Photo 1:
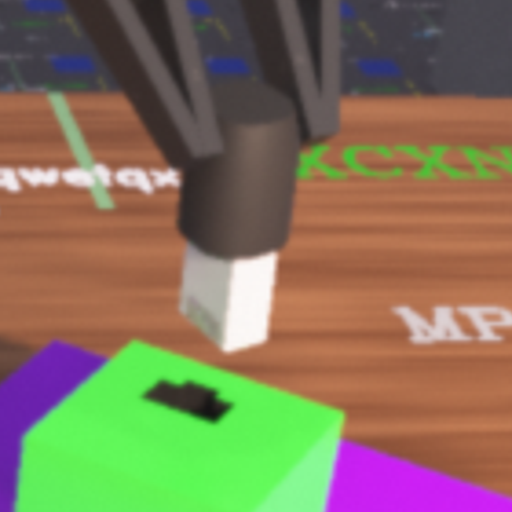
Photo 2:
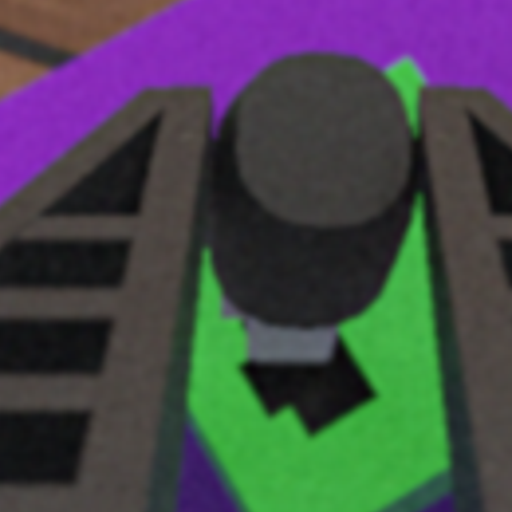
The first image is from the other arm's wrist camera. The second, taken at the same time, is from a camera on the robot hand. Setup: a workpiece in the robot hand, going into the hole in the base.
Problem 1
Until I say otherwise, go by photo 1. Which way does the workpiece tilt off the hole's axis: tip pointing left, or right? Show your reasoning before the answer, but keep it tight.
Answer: Tip at [221, 326]
30 mm back along its center line: [243, 135]
If it were straight, that would be at [255, 129]
The difference has a component of 10.5 px left
At about 7.59 px/mm, that's 10.5 / 7.59 = 1.4 mm
Its back end leans asin(1.4 / 30) = 3° that way, so its tip points right
Answer: Right

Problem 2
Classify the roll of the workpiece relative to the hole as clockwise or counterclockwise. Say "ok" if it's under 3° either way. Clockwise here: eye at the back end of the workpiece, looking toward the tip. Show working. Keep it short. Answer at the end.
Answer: Across its tip, its midline runs from [195, 334] to [247, 319]
Matched to the hole, that would run from [207, 341] to [234, 312]
So it's rolled about 31° clockwise
Answer: Clockwise

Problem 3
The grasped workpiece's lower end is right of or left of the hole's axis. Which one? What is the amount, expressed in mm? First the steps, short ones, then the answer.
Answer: Tip at [221, 326], hole at [187, 401]
Gap along the axis ≈ 13.3 mm
Pushed straight in, it lands at [207, 407]
Its miss has a component of 20.6 px right
Scale that way ≈ 6.96 px/mm
Offset = 20.6 / 6.96 = 3.0 mm
Answer: 3.0 mm right

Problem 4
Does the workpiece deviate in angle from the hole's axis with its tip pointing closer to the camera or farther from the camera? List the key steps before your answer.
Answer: If it were straight, the workpiece would be seen about 62° from end-on
It's seen about 58° from end-on
Its back end leans 62 - 58 = 4° closer to the camera, so its tip points farther from the camera
Answer: Farther
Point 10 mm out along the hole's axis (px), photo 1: [197, 340]
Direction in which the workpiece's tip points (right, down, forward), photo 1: [-0.01, 0.78, 0.63]
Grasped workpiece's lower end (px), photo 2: [286, 292]
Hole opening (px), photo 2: [308, 359]
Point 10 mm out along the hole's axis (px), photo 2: [308, 332]
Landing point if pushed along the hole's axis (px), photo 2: [289, 330]
